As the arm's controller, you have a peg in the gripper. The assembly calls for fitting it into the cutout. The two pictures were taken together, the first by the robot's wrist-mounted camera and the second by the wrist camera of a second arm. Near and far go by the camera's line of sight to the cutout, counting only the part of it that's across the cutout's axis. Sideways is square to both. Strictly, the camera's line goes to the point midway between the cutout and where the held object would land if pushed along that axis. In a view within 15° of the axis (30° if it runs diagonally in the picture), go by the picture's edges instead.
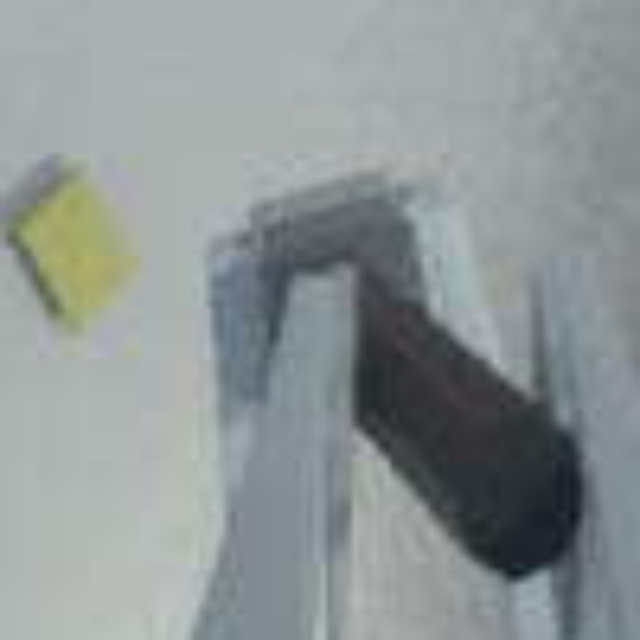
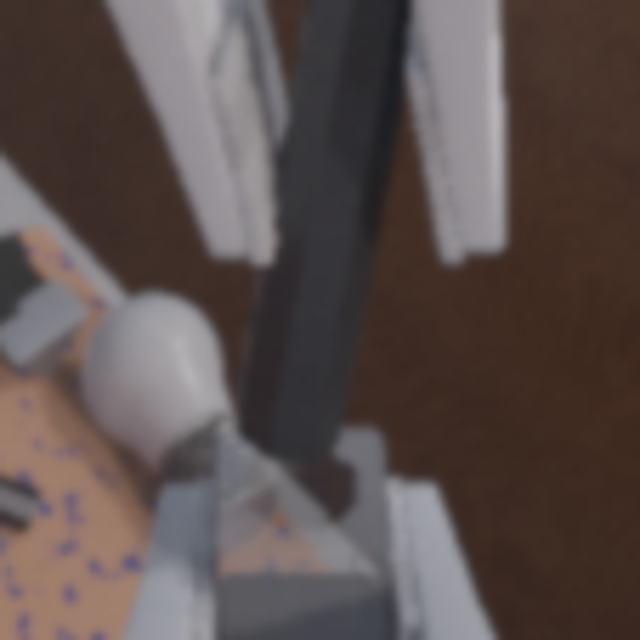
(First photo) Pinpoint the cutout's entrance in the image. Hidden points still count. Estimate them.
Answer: (351, 325)

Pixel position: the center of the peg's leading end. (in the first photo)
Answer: (336, 310)

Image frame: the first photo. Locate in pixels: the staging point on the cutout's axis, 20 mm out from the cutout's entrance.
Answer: (375, 391)

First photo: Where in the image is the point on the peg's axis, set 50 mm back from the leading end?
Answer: (498, 471)

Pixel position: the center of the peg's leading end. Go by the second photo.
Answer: (285, 425)

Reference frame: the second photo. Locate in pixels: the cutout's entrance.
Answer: (301, 485)

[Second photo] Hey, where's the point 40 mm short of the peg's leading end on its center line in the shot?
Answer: (351, 72)

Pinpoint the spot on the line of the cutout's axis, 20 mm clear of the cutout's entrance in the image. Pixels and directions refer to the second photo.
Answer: (302, 308)

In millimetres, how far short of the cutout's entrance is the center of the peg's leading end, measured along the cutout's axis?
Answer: 4 mm

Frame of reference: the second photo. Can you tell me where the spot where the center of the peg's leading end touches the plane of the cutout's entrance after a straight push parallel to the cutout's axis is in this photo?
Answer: (285, 463)

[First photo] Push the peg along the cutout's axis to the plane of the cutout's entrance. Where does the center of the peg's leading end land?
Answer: (332, 298)

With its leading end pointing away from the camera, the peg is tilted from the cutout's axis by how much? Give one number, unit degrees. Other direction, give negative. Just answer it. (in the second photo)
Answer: 0

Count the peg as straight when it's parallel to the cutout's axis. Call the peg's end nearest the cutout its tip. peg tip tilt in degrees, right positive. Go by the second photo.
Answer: -9

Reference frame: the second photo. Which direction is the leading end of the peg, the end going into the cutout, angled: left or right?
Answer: left

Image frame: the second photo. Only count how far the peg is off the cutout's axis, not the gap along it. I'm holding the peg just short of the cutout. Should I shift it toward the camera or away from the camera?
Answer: I should shift it toward the camera.

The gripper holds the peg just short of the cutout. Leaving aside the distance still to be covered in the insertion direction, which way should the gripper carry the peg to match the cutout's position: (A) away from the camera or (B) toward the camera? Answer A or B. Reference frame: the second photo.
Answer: B

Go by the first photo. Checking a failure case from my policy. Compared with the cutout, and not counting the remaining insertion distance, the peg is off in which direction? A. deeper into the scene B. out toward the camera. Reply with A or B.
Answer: B

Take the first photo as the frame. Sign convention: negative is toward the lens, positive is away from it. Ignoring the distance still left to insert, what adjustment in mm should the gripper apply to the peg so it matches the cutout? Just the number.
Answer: 3
